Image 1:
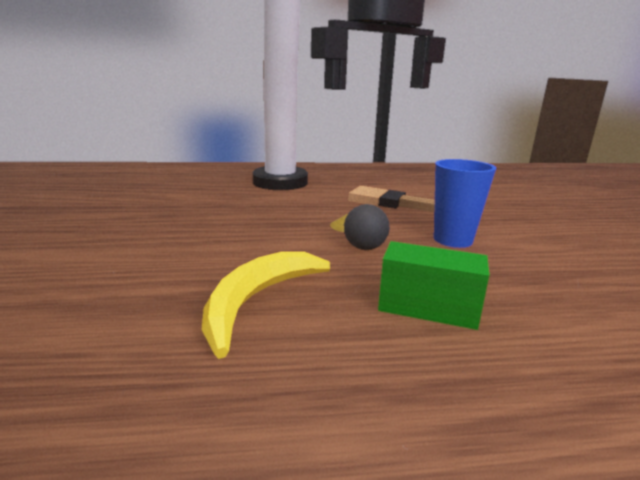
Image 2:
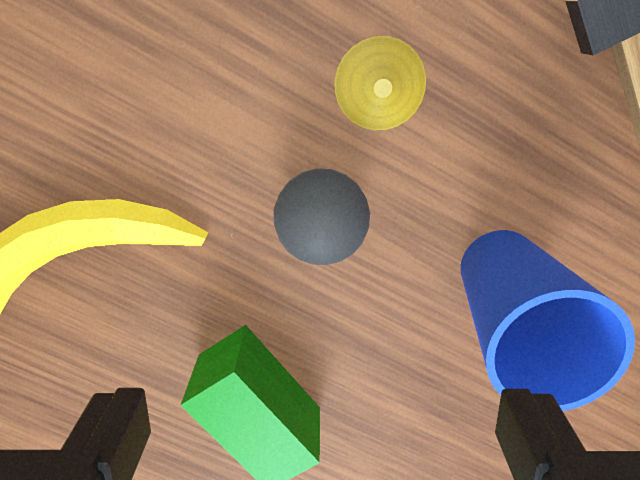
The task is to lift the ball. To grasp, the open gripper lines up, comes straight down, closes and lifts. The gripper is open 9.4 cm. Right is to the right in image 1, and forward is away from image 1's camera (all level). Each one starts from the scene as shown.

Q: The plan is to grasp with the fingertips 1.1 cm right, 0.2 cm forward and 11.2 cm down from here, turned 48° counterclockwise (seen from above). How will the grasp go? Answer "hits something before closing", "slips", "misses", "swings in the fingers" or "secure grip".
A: misses

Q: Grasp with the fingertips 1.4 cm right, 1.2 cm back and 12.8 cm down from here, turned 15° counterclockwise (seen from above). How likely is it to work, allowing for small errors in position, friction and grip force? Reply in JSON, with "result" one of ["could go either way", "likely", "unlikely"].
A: {"result": "unlikely"}

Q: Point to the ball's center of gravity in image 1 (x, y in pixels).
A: (366, 227)

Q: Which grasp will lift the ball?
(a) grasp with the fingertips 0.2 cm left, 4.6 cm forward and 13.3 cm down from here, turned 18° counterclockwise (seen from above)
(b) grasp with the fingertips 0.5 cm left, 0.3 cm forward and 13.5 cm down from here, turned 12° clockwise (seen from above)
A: (b)

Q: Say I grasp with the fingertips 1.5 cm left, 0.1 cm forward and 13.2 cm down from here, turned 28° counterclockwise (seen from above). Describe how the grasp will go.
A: It's held firmly, and lifts cleanly.

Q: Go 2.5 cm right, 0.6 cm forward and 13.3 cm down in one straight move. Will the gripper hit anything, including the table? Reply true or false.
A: true
